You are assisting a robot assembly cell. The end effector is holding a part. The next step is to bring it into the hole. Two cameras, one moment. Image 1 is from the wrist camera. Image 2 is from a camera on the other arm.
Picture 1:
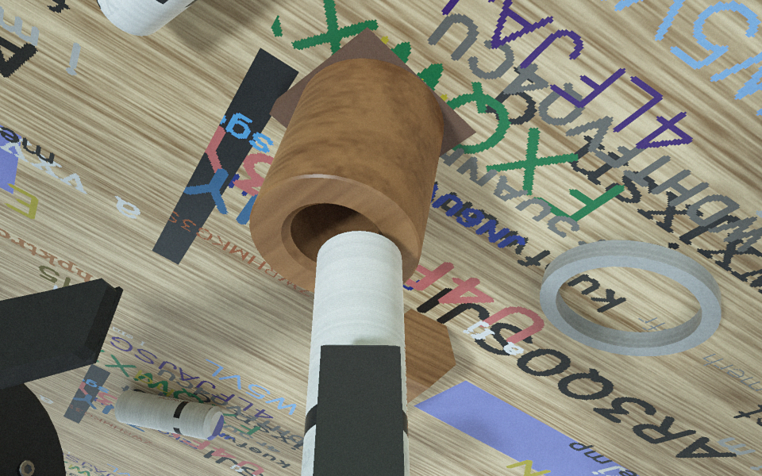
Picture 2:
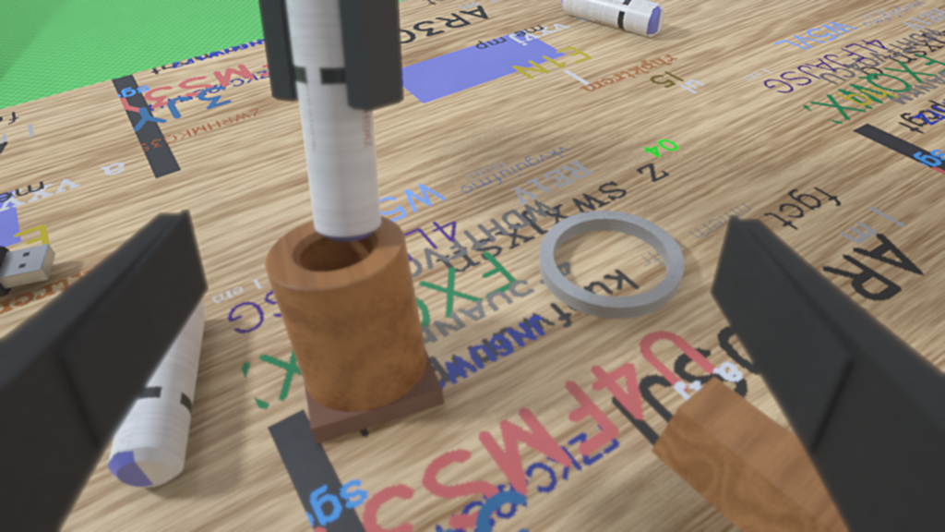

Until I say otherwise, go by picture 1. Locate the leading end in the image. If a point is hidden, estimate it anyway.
(359, 252)
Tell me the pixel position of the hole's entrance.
(333, 243)
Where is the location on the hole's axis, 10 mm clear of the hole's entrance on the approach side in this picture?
(320, 285)
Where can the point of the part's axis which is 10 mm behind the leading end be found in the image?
(358, 296)
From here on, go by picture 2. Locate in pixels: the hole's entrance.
(335, 246)
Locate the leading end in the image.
(348, 231)
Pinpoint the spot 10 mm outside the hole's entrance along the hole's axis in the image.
(325, 207)
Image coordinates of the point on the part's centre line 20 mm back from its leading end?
(340, 144)
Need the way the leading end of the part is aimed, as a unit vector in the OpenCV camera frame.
[0.01, 0.90, 0.43]
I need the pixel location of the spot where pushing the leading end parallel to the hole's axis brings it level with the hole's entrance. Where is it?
(349, 236)
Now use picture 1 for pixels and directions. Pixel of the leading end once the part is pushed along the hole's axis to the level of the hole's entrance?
(360, 248)
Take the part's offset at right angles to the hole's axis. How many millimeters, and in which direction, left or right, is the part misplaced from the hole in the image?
4.9 mm, right
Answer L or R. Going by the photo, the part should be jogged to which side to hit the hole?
L
